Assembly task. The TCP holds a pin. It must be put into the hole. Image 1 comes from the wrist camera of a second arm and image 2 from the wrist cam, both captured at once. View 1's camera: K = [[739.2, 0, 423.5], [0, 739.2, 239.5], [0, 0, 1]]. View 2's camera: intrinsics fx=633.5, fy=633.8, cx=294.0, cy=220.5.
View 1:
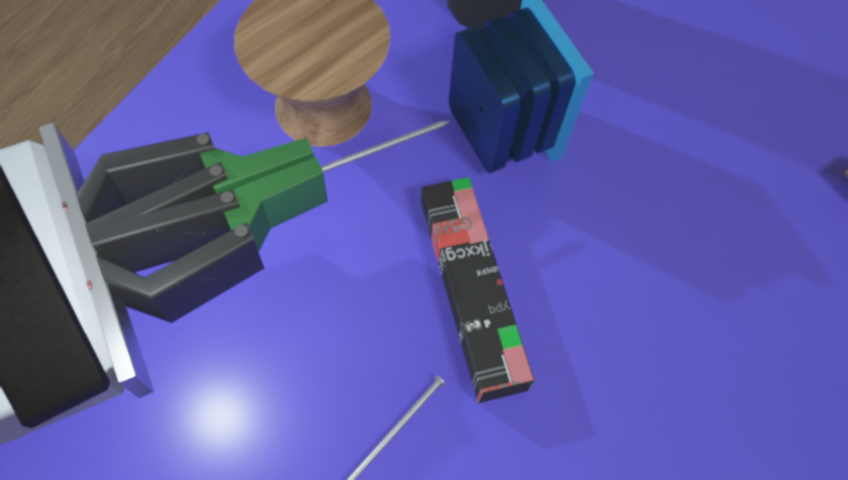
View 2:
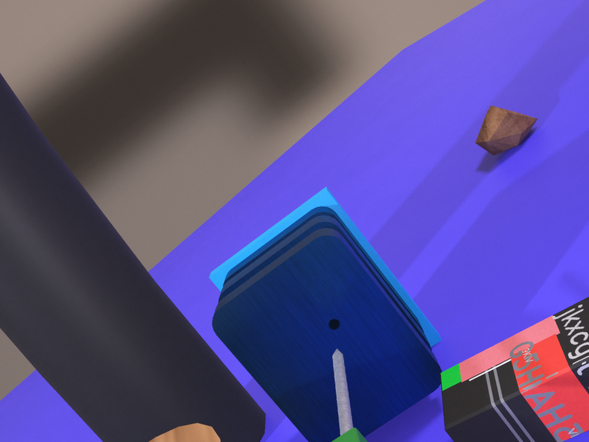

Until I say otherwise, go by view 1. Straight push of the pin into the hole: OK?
Yes. It's lined up and straight, so guide it straight in.
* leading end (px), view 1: (449, 121)
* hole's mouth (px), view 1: (481, 109)
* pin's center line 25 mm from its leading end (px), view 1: (394, 142)
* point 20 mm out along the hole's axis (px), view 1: (438, 126)
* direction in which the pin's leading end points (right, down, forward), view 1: [0.90, -0.37, 0.23]
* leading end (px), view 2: (337, 349)
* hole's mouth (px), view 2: (334, 324)
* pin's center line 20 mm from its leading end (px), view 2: (341, 390)
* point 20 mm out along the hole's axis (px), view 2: (339, 359)
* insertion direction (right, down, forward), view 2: [0.00, -0.25, 0.97]
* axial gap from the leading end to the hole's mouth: 14.9 mm
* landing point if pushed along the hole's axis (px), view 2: (333, 324)
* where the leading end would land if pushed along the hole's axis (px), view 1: (481, 108)
